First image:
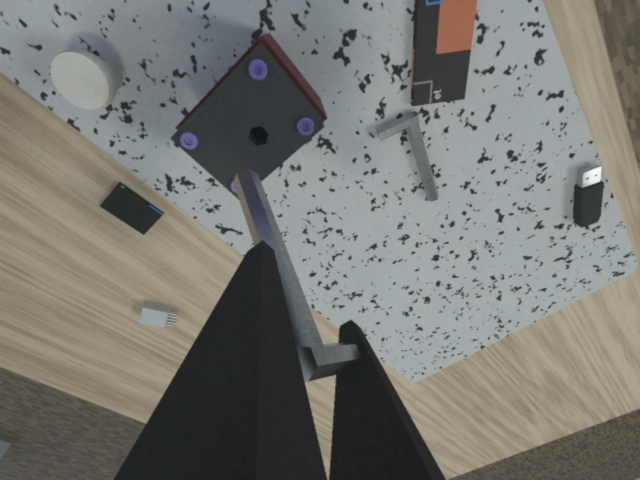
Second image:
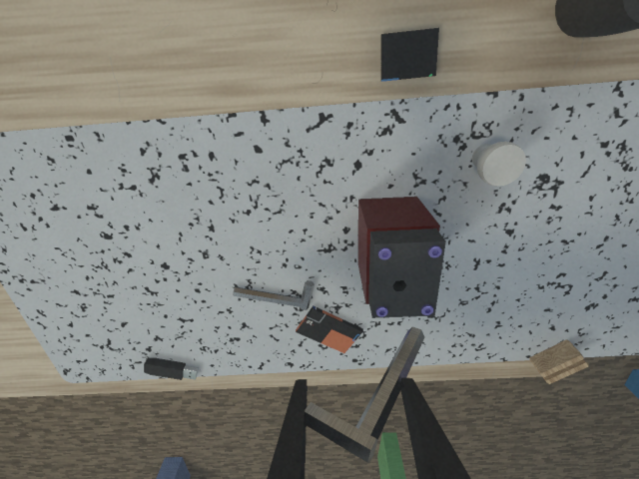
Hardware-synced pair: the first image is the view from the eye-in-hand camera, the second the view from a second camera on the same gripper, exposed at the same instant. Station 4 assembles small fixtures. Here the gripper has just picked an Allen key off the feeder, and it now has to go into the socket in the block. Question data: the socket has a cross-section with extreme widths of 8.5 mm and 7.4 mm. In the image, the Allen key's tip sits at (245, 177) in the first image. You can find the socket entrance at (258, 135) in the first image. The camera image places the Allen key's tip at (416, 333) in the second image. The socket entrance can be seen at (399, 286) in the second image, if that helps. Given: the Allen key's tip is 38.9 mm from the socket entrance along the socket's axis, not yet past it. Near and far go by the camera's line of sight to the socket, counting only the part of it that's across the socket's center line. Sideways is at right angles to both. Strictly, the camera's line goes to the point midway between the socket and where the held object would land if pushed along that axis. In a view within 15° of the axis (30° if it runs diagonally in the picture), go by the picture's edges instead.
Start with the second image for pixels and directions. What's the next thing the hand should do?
Tilt the Allen key's rear end 28.9 deg right and 14.0 deg away from the camera, pivoting on its tip. Shift the Allen key 1.8 mm away from the camera. Then guide it straight in.

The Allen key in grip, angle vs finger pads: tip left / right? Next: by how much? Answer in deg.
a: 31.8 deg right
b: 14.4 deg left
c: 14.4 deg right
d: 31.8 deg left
a

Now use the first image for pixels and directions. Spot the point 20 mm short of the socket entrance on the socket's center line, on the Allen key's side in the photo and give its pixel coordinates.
(253, 151)

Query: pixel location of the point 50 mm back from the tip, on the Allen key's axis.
(299, 327)

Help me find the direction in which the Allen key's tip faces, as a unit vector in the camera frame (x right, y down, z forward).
[-0.36, -0.81, 0.45]

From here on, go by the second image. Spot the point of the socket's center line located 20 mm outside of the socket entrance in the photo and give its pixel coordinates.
(408, 309)

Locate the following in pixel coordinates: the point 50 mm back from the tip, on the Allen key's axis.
(372, 422)

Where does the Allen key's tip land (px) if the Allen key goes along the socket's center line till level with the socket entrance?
(398, 283)

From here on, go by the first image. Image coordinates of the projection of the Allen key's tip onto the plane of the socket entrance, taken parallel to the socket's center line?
(257, 140)

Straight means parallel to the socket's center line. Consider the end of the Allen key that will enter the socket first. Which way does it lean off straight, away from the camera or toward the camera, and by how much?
Toward the camera, 17.5°

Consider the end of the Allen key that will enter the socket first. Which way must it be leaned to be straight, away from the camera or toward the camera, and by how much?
Away from the camera, 17.5°
